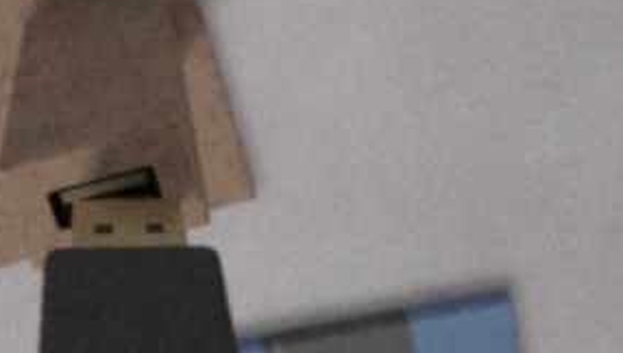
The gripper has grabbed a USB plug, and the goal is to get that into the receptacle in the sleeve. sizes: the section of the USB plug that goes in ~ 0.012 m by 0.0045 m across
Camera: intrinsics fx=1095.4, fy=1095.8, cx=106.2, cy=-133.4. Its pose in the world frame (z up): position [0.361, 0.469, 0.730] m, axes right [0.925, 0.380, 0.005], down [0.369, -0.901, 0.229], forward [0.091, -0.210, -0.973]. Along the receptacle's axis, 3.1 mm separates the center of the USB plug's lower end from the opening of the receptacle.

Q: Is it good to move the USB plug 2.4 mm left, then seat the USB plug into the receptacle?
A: Not yet. Swing the USB plug's rear end 3 deg to the near side, pivoting on its leading end. Twist it 16 deg counterclockwise, as seen from its rear end. Then make that move, and guide it straight in.
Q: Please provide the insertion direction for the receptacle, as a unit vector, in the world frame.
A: [0.00, 0.00, -1.00]
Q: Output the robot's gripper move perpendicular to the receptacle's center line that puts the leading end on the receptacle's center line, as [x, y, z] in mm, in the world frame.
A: [-2.4, -0.5, 0.0]
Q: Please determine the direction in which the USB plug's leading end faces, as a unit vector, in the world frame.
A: [-0.03, 0.04, -1.00]
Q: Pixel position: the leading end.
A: [127, 216]
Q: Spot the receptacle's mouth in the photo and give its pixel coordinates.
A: [105, 197]
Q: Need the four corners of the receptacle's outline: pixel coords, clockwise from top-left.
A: [44, 192], [152, 163], [165, 203], [58, 232]
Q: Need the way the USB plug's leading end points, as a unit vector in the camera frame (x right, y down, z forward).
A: [-0.02, -0.27, 0.96]
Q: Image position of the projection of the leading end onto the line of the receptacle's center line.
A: [105, 212]
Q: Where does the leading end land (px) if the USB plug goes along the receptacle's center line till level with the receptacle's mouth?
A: [126, 201]
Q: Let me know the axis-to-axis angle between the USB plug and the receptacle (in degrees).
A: 3 deg
